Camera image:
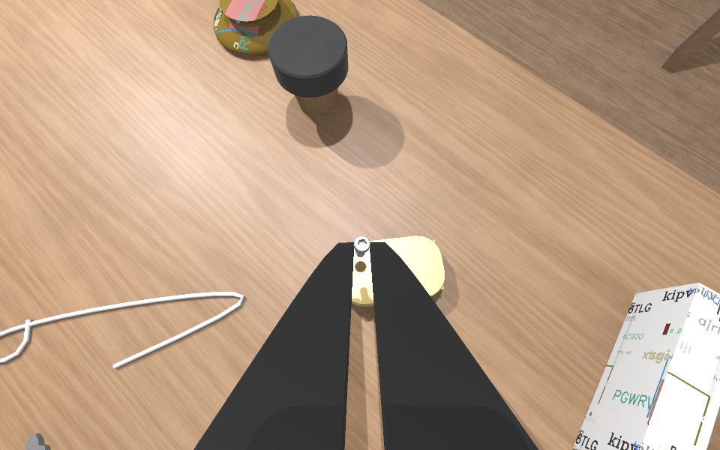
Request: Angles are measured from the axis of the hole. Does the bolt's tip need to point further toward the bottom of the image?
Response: Yes
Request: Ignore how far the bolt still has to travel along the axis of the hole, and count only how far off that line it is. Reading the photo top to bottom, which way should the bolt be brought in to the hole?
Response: Toward the top
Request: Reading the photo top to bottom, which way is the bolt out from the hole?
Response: Toward the bottom
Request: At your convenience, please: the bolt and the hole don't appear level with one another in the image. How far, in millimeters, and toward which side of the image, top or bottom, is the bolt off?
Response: Toward the bottom, 0.8 mm
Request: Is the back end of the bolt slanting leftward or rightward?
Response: It slants rightward.
